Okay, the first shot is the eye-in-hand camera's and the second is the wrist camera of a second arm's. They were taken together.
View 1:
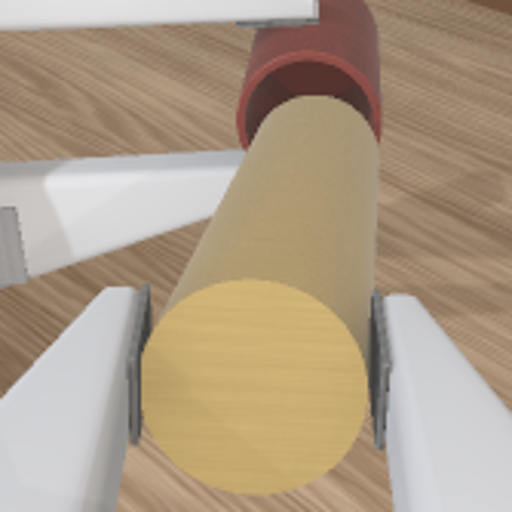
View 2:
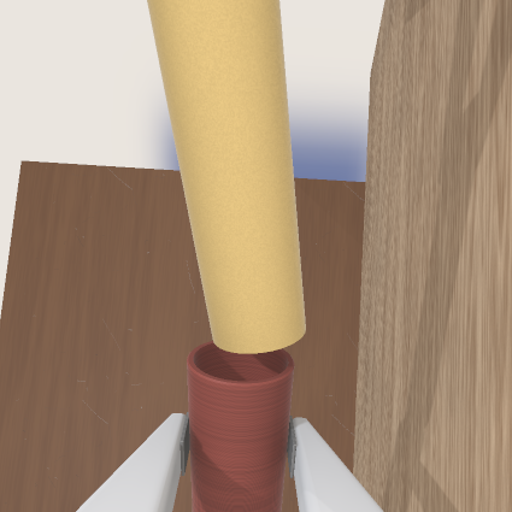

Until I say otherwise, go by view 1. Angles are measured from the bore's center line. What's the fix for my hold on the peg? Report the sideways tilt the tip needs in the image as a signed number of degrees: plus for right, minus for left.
-2°

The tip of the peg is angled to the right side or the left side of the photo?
It is angled to the right side.

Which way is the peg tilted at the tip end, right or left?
Right

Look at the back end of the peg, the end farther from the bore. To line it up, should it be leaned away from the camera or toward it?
Away

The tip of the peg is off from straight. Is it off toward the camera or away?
away

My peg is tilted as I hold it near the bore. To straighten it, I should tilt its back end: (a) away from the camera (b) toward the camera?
a

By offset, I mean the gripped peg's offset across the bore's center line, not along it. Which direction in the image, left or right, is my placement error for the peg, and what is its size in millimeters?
Right, 1.8 mm

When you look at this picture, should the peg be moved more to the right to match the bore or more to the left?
left

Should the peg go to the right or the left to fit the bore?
It should go to the left.

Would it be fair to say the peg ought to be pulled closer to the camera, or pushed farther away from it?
pulled

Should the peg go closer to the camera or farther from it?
Closer

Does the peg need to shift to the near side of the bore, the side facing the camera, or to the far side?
near
